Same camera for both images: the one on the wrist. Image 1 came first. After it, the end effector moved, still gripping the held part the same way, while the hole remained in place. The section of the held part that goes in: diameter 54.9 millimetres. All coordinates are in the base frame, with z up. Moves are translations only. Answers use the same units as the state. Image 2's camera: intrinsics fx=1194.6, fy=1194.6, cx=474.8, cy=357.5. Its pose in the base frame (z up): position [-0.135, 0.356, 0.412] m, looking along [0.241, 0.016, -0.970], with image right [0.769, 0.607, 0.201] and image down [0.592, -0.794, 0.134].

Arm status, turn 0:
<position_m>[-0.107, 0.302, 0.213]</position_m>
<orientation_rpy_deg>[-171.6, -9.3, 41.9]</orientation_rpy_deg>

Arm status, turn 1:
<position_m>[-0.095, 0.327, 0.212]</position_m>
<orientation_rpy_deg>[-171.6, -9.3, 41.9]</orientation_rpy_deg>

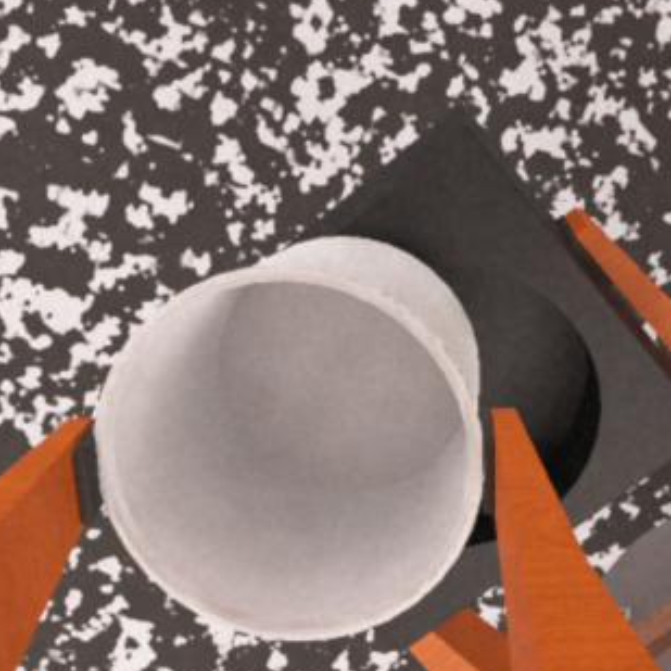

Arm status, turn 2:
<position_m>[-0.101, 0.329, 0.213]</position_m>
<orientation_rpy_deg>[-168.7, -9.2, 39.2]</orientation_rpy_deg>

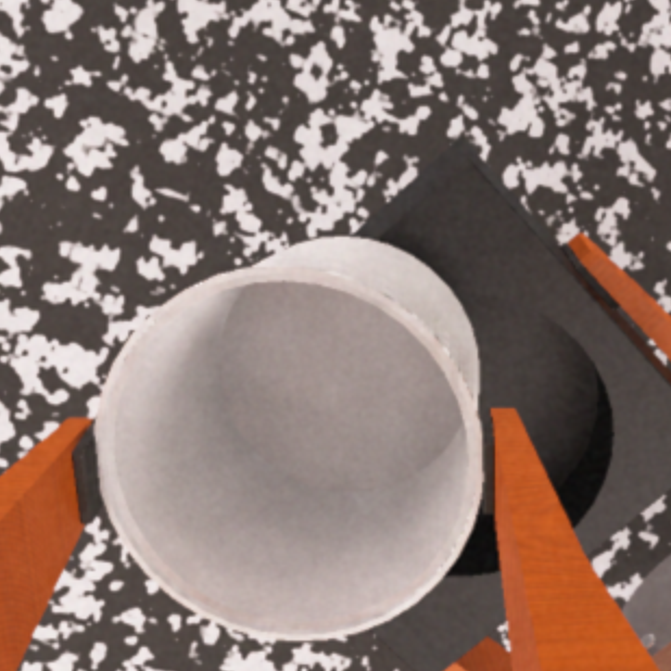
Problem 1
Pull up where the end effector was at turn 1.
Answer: [-0.095, 0.327, 0.212]
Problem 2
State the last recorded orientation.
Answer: [-168.7, -9.2, 39.2]
